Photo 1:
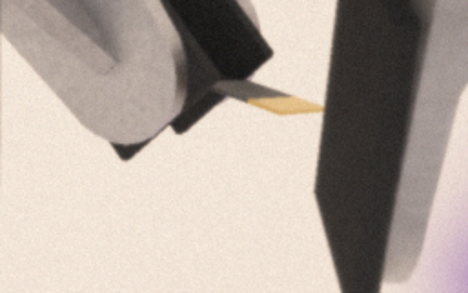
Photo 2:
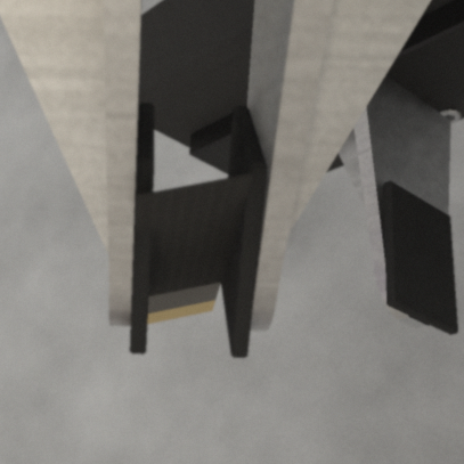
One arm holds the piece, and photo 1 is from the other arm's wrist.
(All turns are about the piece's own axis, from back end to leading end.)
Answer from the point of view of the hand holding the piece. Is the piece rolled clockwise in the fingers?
No
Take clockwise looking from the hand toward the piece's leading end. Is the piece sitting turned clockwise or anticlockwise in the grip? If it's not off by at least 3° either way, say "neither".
Anticlockwise
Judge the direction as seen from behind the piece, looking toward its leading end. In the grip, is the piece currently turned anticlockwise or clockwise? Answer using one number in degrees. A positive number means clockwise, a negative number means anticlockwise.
-14
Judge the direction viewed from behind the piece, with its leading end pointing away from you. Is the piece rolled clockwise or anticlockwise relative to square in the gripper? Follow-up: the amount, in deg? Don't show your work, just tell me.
14° anticlockwise
